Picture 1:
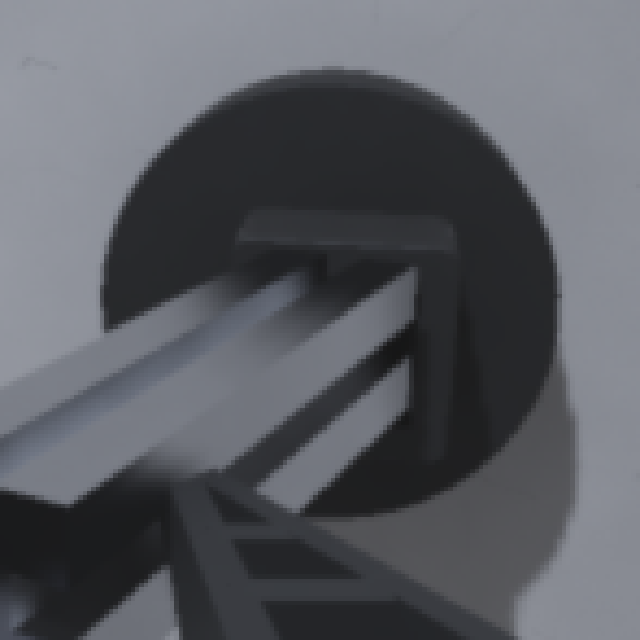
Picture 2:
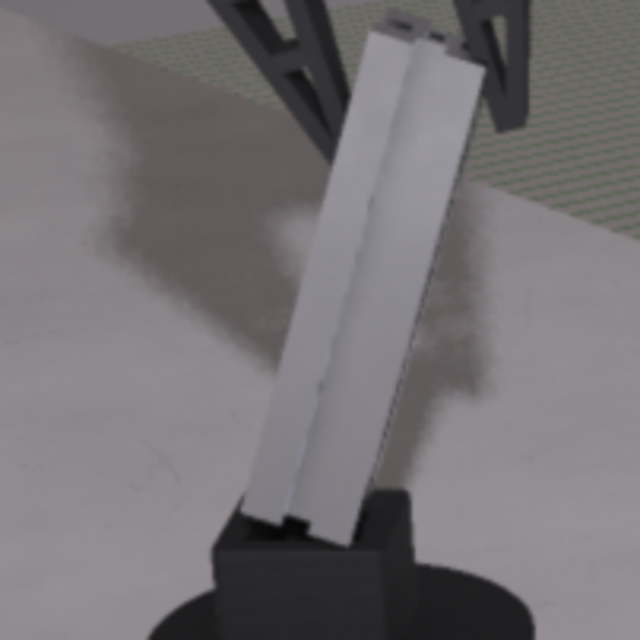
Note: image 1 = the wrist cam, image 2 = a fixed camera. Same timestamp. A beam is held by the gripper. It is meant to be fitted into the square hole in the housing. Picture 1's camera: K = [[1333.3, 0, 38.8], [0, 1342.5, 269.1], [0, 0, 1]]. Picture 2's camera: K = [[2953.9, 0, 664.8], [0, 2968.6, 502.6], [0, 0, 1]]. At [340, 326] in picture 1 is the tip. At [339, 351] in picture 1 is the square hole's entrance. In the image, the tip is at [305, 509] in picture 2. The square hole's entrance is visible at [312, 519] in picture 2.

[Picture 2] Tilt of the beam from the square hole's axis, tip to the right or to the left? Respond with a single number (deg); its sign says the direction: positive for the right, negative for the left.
-18
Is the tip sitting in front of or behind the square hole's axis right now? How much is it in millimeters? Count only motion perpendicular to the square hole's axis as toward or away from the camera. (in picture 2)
5 mm in front
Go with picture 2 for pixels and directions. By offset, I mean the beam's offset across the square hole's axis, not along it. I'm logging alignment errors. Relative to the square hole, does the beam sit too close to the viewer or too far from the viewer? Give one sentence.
It sits too close to the viewer.
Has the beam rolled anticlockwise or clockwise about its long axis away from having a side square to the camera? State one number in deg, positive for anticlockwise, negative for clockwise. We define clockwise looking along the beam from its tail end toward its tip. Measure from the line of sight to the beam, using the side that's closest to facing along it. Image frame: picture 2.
-5
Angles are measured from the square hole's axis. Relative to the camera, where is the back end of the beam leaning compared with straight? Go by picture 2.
Toward the camera
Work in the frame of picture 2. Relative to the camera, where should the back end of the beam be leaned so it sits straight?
Away from the camera
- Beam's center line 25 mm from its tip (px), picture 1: [269, 376]
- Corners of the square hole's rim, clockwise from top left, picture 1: [266, 274], [421, 283], [411, 428], [261, 416]
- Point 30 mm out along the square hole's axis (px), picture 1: [332, 423]
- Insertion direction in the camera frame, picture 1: [0.24, -0.23, 0.94]
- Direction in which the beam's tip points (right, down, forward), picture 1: [0.54, -0.21, 0.82]
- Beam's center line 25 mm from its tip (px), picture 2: [340, 383]
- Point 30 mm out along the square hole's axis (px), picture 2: [300, 361]
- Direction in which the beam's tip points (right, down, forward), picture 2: [-0.29, 0.89, 0.36]
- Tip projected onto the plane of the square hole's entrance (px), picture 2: [306, 529]
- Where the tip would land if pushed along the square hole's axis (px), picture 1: [341, 318]
